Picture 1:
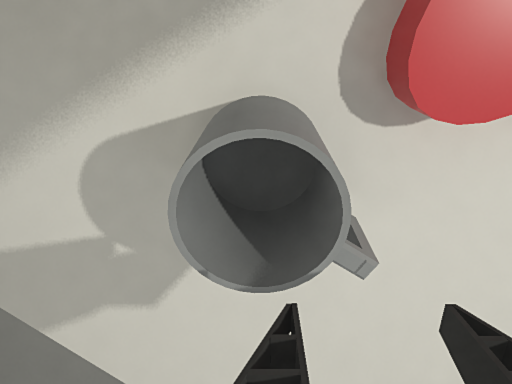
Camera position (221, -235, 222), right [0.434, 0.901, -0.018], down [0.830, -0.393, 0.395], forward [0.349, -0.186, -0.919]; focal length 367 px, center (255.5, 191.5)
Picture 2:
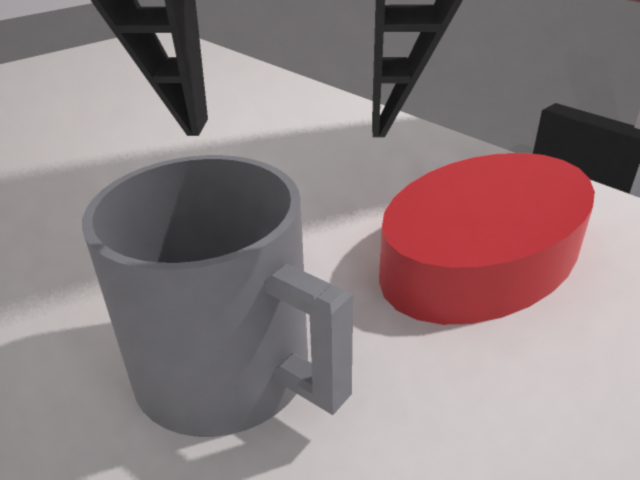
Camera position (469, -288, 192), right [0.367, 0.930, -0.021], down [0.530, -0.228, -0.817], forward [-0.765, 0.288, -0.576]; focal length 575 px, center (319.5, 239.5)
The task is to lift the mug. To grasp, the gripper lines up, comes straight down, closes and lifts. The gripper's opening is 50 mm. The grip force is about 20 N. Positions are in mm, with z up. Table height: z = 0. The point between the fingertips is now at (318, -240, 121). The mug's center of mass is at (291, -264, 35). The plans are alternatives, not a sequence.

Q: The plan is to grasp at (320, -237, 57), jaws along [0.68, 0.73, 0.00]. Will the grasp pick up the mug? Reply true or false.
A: true

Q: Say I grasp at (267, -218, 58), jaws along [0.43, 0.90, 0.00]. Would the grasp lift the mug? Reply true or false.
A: false

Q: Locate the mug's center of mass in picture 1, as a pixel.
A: (269, 184)
